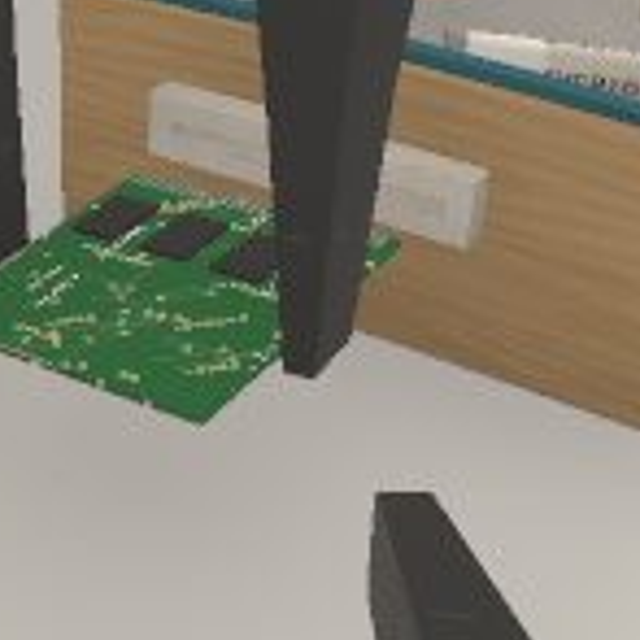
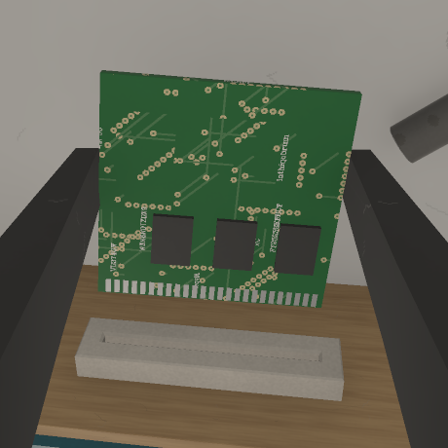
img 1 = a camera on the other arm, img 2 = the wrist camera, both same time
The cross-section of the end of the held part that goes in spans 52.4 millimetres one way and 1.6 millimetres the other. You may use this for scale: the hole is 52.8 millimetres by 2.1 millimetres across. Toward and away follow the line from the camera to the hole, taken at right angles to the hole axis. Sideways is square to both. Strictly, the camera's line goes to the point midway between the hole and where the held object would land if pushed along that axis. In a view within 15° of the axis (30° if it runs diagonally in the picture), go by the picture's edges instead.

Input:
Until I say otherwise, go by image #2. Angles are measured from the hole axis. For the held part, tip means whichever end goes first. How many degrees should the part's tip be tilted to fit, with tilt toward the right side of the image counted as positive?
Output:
5°

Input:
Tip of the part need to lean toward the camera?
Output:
No

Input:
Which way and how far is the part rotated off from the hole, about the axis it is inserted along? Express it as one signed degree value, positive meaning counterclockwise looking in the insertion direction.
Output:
+6°

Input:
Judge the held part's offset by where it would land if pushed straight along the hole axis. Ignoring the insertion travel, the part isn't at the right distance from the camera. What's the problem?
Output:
It's too far from the camera.

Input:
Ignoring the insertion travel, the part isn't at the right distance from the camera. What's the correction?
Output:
Bring it closer to the camera.
